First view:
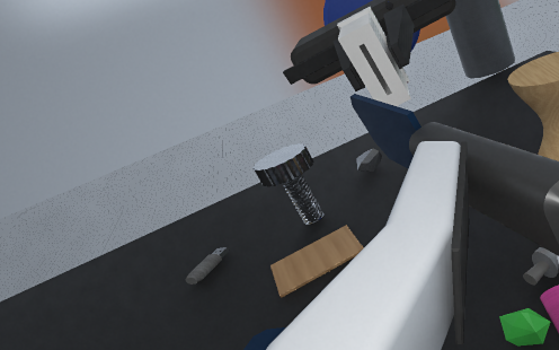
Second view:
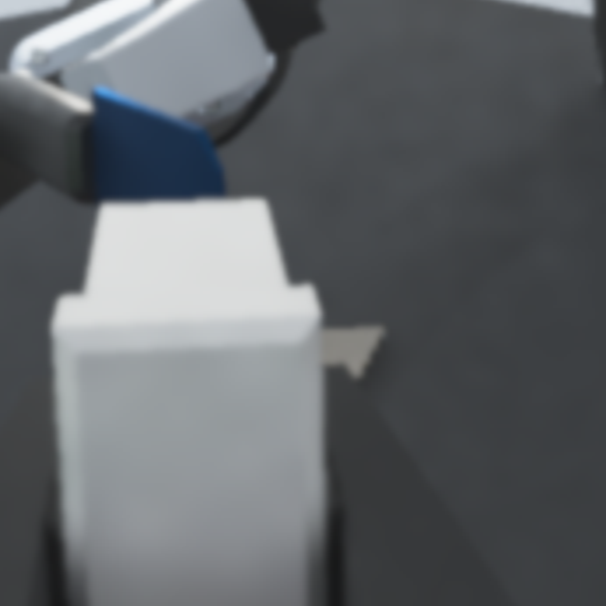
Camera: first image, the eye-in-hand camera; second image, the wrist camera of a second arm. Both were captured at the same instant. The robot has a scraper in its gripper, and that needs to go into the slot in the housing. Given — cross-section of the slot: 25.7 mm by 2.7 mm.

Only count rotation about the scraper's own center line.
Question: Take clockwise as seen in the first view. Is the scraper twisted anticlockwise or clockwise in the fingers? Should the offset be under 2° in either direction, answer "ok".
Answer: anticlockwise
